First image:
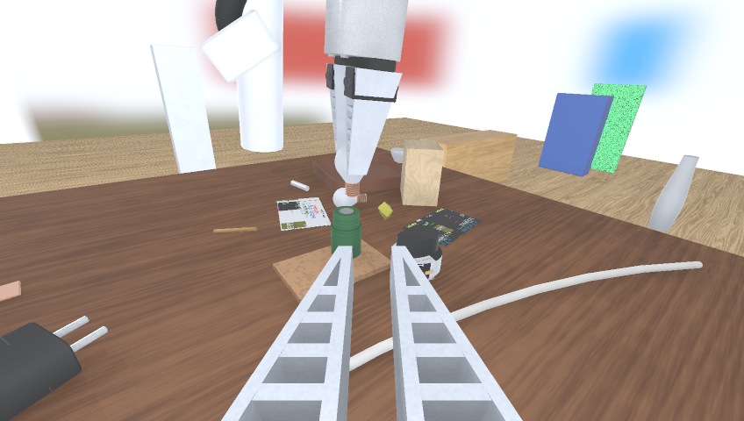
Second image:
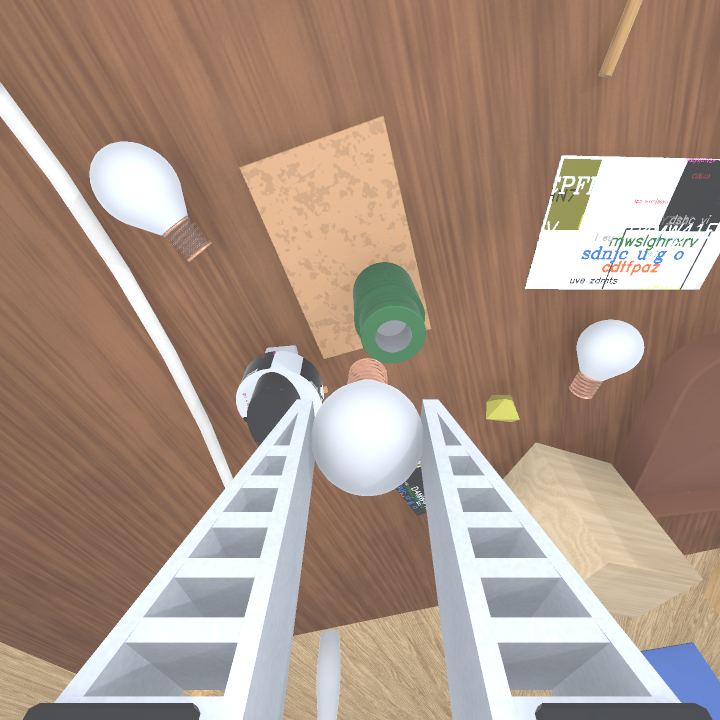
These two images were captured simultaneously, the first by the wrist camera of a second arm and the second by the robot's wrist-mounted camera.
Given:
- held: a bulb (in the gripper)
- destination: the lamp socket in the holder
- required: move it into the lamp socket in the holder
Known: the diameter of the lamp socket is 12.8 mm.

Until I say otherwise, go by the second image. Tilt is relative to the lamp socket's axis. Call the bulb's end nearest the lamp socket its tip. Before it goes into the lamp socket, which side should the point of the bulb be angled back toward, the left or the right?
It should be angled back toward the left.
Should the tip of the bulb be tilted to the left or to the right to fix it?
The tip should be tilted to the left.
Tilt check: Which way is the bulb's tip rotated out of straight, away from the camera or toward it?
The tip is rotated 2° away from the camera.
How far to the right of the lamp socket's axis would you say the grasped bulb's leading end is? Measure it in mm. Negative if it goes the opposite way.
-10
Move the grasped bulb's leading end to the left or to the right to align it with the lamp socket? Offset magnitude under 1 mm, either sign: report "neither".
right
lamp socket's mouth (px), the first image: (346, 210)
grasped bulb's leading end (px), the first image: (352, 194)
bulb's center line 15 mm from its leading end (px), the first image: (352, 177)
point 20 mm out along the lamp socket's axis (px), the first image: (346, 189)
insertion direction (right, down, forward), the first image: [-0.04, 0.91, 0.41]
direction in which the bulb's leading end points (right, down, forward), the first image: [-0.02, 0.89, 0.46]
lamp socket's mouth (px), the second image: (393, 336)
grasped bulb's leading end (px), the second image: (367, 373)
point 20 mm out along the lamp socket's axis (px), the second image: (401, 369)
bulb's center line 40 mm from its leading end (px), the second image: (367, 477)
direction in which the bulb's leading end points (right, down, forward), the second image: [0.00, -0.52, 0.86]
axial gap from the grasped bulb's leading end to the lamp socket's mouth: 19 mm
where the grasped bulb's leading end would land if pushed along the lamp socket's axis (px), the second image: (364, 343)
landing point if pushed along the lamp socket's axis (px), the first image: (352, 215)
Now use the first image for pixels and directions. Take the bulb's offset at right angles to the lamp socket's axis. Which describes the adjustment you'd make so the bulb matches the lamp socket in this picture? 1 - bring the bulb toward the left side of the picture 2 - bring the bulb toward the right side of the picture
1
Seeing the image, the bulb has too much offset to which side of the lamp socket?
The right
